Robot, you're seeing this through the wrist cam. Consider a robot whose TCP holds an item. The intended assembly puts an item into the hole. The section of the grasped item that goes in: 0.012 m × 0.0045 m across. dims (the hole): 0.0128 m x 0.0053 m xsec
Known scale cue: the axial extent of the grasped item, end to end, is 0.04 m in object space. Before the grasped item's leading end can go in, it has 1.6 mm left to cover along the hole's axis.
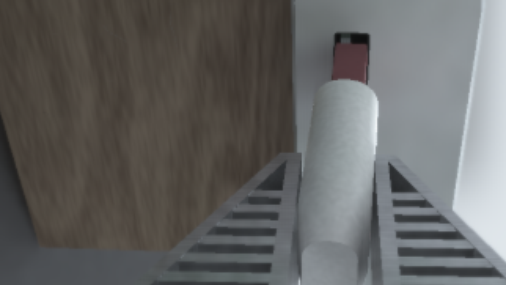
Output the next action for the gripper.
Tilt the item's tail end 3 deg to the right, pivoting on its tip. Then guide it straight in.
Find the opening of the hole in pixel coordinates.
x=350, y=69
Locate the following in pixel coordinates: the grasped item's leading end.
x=350, y=77
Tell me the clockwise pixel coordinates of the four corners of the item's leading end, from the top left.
x=335, y=41, x=367, y=43, x=364, y=111, x=334, y=109
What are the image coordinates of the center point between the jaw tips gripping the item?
x=336, y=199
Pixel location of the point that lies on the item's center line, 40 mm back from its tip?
x=329, y=278
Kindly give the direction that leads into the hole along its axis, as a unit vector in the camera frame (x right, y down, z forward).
[0.03, -0.69, 0.72]
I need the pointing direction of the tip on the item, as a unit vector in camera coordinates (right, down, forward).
[0.08, -0.68, 0.73]
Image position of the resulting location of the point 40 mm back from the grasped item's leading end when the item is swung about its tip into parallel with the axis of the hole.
x=346, y=280
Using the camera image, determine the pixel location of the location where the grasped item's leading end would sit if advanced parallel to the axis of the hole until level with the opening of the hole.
x=350, y=71
